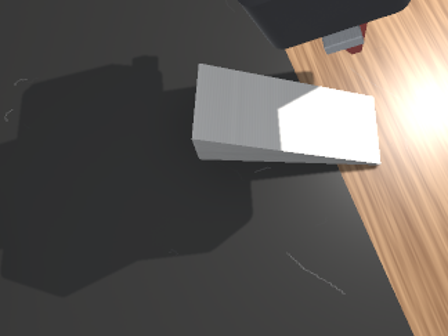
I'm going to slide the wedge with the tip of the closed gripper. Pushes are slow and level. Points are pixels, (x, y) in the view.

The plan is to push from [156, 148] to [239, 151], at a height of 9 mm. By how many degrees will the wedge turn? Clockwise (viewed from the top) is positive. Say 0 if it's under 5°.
-14
